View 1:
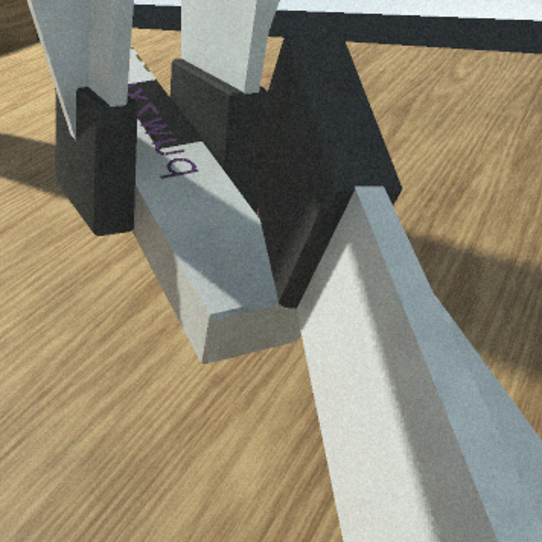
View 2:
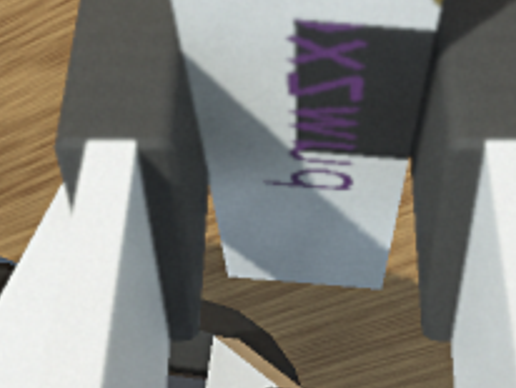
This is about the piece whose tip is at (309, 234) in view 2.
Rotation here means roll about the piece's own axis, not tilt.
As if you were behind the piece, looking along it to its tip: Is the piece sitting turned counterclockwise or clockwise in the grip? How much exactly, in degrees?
clockwise, 5 deg

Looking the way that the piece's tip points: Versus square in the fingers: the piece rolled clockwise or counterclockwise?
clockwise

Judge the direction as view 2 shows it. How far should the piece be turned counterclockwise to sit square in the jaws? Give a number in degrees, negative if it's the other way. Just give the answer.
5

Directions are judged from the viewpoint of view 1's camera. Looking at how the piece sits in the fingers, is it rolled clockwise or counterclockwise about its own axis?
counterclockwise

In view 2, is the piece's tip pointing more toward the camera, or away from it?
away
